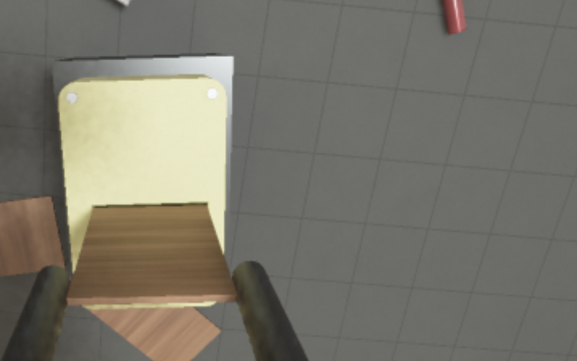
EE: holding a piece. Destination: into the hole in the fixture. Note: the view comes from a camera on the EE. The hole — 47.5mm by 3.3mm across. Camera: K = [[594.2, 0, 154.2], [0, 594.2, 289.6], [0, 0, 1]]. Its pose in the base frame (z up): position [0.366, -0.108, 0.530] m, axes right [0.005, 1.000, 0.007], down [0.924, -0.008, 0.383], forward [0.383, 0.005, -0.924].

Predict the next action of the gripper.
It's lined up and straight, so push it straight in.

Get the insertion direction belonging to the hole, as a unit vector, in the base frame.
[0.00, 0.00, -1.00]

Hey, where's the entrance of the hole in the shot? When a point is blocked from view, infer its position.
[150, 208]

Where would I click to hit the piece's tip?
[150, 209]

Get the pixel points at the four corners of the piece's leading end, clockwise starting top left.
[92, 207], [207, 205], [207, 210], [93, 212]

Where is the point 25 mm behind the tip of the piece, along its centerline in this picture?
[150, 228]

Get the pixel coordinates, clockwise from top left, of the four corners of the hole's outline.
[92, 205], [208, 202], [208, 210], [92, 213]

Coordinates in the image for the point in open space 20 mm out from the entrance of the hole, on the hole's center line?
[150, 221]

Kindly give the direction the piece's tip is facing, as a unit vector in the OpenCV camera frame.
[-0.01, -0.41, 0.91]

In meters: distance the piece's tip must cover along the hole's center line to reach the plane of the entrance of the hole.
Hard to tell from nearly end-on: probably 0.000 to 0.016 m. A look from the side would help.

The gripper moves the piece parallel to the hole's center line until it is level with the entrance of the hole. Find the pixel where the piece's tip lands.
[150, 207]

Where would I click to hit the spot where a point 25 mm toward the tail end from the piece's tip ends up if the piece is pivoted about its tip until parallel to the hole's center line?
[150, 226]
